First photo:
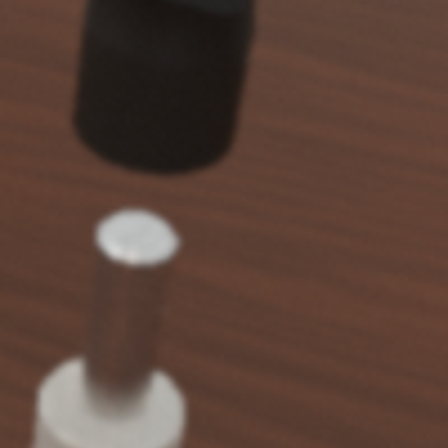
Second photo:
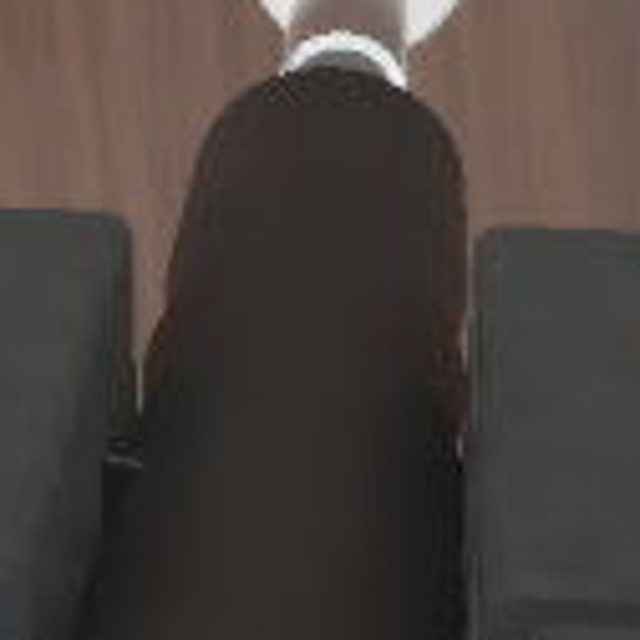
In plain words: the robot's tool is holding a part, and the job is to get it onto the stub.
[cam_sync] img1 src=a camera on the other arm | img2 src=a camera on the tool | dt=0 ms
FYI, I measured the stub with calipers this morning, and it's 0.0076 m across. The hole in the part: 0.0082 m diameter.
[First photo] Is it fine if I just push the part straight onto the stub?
Yes. It's lined up and straight, so push it straight on.
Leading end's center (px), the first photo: (153, 129)
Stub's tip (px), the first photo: (137, 232)
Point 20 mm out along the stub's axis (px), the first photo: (165, 50)
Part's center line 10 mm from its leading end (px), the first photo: (167, 32)
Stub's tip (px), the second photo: (340, 96)
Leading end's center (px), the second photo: (329, 189)
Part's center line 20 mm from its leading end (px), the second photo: (303, 397)
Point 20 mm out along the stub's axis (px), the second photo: (319, 266)
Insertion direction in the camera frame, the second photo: [0.02, -0.34, 0.94]
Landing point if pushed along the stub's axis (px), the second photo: (340, 96)
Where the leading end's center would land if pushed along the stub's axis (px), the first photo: (137, 232)
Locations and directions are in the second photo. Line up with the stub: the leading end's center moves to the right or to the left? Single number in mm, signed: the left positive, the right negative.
0.0
